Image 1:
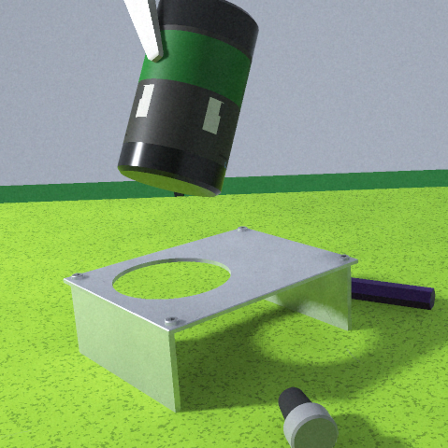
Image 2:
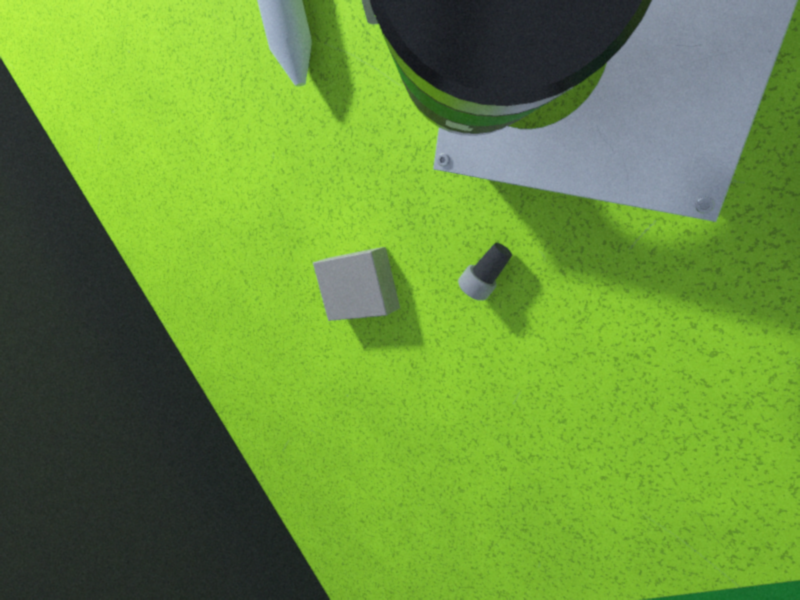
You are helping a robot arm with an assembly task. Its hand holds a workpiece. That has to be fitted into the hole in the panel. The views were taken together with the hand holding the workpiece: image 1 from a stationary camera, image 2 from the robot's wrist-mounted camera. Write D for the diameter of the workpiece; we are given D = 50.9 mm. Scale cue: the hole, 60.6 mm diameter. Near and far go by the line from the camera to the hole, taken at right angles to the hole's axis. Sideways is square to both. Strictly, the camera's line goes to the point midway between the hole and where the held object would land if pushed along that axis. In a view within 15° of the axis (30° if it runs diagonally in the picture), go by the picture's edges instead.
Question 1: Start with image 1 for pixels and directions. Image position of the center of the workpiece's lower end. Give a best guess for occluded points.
[168, 184]

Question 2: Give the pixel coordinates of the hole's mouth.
[172, 276]

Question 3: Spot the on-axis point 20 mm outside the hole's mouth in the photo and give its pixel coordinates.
[169, 240]

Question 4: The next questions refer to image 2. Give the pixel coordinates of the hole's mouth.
[533, 52]

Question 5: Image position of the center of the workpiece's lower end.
[474, 57]

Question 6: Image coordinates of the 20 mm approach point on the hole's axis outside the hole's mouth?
[518, 44]

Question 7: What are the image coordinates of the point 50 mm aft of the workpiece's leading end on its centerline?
[490, 10]

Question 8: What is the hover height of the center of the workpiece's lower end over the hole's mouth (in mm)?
50.8 mm

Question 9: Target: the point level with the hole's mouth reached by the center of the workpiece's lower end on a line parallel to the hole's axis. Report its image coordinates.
[521, 74]

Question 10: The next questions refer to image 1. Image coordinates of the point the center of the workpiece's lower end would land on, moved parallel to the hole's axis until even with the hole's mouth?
[177, 282]

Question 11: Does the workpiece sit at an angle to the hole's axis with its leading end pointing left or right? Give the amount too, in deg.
Left, 18 degrees

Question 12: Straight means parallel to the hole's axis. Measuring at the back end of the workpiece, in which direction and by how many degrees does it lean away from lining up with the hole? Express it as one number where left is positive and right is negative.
-18°

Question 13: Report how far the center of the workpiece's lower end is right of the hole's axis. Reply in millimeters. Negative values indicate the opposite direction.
2.1

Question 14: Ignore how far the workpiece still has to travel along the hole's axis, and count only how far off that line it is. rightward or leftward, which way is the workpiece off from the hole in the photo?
rightward

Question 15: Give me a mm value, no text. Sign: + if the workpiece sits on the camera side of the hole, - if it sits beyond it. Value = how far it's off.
9.0

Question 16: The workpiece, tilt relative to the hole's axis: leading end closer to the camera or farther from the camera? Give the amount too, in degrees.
Closer, 20 degrees

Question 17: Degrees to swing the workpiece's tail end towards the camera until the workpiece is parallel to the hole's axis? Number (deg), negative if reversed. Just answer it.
20
